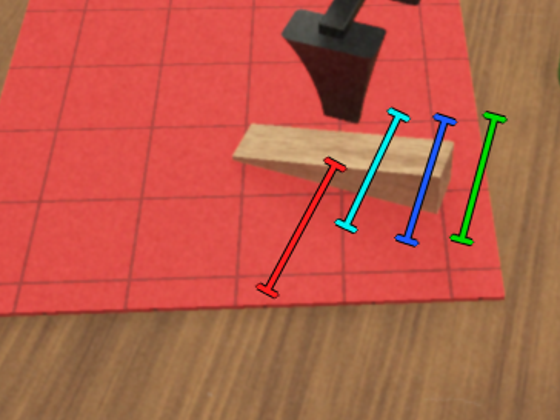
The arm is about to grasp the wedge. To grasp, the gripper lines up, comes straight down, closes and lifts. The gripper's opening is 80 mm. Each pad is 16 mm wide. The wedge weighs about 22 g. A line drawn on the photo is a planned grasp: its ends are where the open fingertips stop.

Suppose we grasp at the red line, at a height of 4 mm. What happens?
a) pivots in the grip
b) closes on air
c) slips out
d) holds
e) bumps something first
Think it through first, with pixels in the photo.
Open fingertips: [267, 290] and [335, 164]
Way in: a finger hits the wedge at [349, 148].
Answer: e
